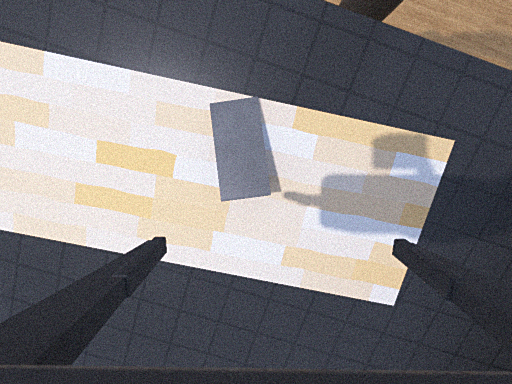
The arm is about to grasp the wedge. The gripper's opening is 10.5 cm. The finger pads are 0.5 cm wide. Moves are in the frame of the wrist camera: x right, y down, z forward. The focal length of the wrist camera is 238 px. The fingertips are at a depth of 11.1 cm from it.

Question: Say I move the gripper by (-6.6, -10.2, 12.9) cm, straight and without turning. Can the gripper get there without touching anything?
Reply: Yes.

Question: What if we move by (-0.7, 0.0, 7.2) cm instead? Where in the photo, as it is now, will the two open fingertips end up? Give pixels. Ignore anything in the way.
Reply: (193, 223) and (329, 225)

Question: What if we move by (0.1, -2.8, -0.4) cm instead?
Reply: (165, 185) and (399, 186)

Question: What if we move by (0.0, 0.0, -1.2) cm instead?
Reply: (156, 250) and (408, 253)

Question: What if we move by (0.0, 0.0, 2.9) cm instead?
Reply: (185, 233) and (364, 235)
